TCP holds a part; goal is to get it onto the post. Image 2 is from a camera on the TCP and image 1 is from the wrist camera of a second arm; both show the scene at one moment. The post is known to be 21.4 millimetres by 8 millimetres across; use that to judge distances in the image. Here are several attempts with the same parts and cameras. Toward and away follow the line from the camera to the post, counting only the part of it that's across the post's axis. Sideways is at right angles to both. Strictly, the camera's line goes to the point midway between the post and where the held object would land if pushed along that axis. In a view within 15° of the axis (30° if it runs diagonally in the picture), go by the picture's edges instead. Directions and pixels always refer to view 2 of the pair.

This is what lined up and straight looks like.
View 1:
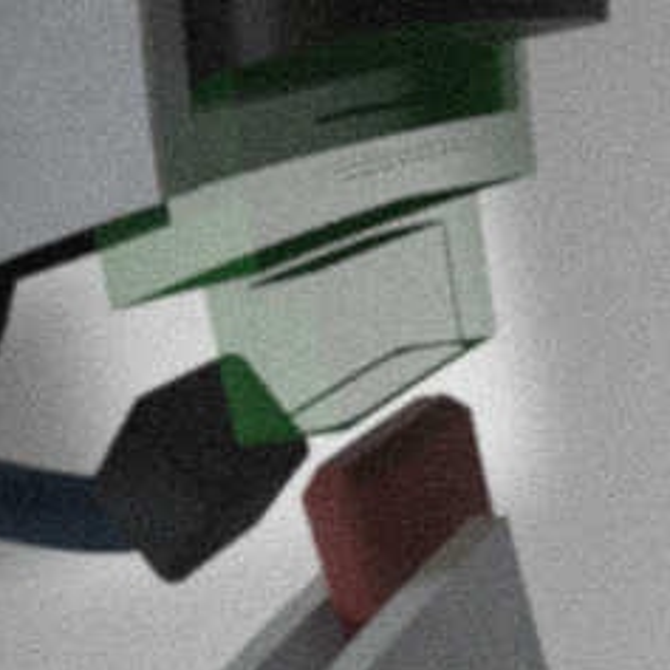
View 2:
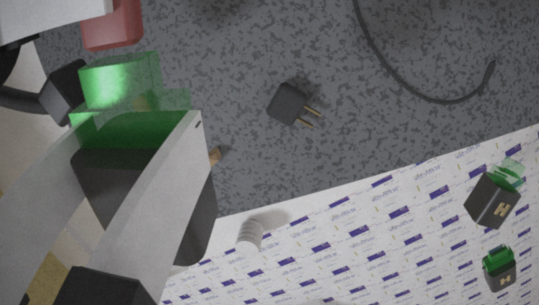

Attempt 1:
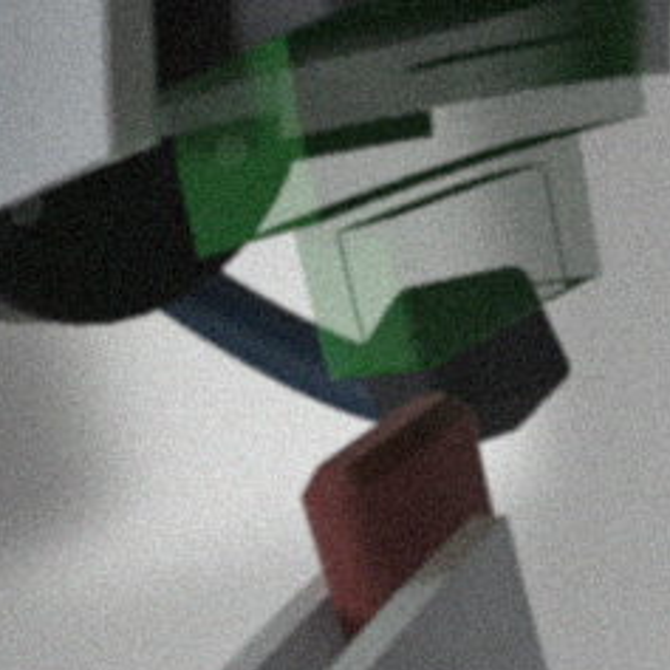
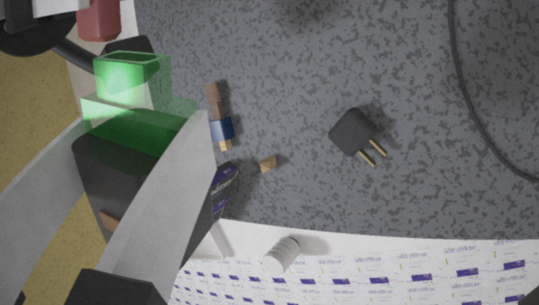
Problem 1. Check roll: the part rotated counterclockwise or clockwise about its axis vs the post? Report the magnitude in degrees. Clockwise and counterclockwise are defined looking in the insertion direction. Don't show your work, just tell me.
Clockwise, 12°
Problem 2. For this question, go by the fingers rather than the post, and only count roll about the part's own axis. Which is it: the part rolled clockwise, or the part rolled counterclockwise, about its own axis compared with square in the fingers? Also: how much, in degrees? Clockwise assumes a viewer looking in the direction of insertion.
Counterclockwise, 14°
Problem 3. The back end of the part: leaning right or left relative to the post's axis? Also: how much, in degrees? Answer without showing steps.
Left, 4°
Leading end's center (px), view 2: (129, 56)
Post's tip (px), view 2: (99, 40)
